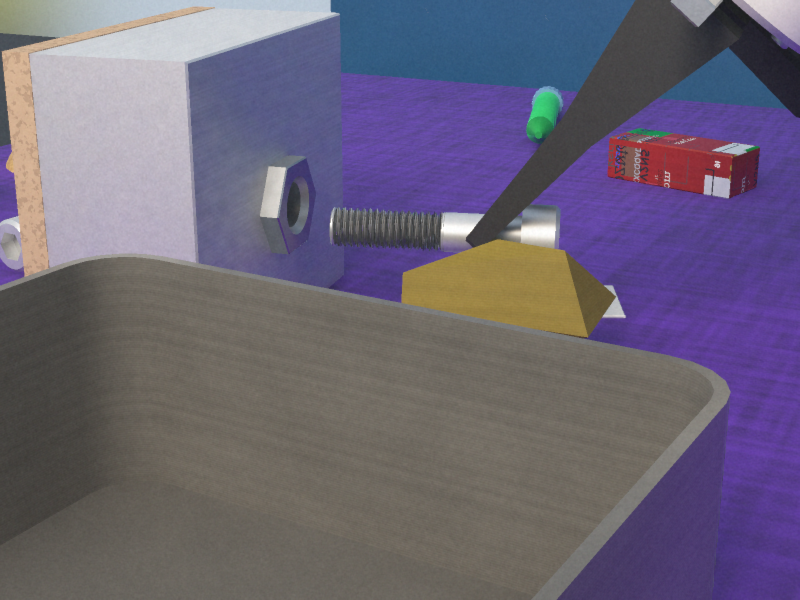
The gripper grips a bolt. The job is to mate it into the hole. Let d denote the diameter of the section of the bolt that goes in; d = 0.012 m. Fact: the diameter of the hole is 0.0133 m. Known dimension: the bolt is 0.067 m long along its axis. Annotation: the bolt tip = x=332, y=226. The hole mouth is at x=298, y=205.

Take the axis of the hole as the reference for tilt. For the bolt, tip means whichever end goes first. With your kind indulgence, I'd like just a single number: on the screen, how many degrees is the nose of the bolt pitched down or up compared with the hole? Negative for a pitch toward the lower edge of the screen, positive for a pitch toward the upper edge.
-2°
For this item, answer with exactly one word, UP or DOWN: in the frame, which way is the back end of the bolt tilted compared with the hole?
UP
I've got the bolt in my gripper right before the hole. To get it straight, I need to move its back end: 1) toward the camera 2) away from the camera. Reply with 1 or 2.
1
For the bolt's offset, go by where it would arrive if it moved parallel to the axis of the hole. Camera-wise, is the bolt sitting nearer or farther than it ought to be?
farther
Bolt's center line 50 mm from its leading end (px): x=501, y=234
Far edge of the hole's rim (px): x=306, y=206
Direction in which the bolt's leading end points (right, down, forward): [-0.99, -0.05, 0.12]
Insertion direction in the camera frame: [-0.95, -0.10, 0.28]
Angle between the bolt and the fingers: 51°
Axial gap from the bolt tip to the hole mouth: 8.7 mm
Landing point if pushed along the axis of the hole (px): x=305, y=224
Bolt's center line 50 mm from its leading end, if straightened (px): x=497, y=241
